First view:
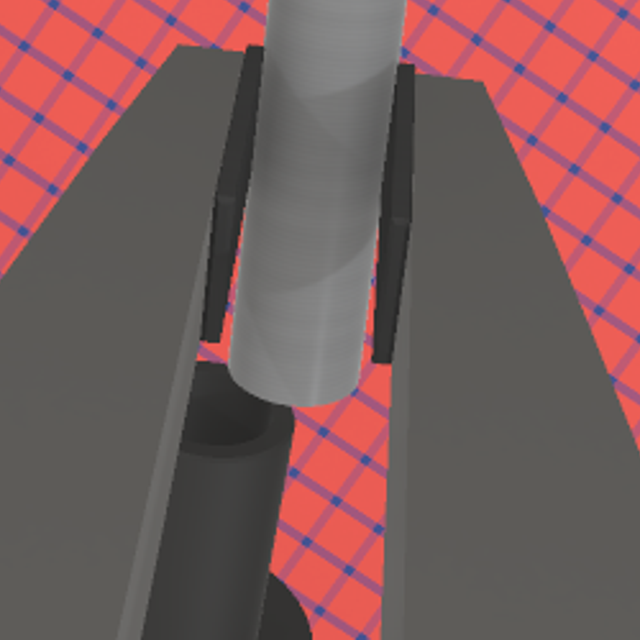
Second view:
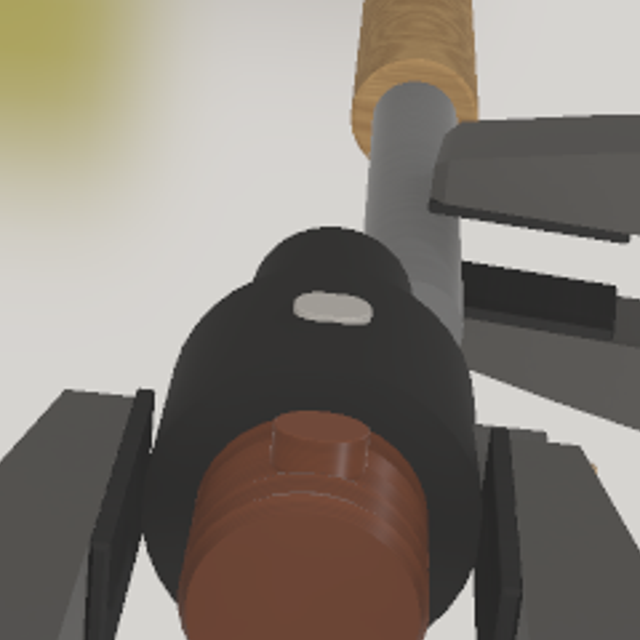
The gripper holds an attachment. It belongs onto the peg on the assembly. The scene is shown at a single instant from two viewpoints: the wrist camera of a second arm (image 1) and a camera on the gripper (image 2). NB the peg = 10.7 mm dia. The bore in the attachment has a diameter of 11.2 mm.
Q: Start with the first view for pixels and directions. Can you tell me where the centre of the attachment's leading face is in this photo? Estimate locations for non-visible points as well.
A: [208, 406]
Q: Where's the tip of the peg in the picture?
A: [293, 369]
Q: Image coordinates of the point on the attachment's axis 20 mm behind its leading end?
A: [174, 611]
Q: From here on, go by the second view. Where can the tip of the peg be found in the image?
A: [409, 328]
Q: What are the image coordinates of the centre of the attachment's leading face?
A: [331, 301]
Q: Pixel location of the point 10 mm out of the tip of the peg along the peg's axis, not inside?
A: [408, 378]
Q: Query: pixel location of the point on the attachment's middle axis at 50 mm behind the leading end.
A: [303, 603]
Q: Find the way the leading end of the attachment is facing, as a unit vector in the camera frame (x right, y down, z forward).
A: [0.04, -0.33, 0.94]
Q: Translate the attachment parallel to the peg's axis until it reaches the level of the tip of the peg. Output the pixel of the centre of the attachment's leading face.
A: [336, 257]
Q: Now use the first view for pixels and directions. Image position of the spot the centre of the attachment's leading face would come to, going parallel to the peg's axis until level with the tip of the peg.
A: [219, 308]
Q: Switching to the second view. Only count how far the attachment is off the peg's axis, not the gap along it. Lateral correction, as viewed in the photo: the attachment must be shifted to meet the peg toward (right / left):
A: Right
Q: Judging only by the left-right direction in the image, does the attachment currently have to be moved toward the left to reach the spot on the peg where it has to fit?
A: No
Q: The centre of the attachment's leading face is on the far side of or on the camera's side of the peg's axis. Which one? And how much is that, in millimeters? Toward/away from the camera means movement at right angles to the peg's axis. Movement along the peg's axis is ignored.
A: camera's side, 7.2 mm
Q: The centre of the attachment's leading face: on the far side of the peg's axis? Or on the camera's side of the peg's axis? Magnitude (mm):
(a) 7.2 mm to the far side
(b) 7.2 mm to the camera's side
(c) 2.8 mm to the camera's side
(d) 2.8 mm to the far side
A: b
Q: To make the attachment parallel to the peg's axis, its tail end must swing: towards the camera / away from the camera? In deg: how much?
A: away, 3°
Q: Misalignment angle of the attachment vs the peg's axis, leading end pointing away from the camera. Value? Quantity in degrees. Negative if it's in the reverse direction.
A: 3
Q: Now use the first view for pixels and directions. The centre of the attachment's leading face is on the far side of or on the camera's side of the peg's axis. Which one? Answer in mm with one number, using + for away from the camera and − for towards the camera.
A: 8.1
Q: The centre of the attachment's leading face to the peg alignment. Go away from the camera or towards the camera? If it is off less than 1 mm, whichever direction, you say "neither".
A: towards
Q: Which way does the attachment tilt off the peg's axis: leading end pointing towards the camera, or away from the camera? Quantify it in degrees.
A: 0°
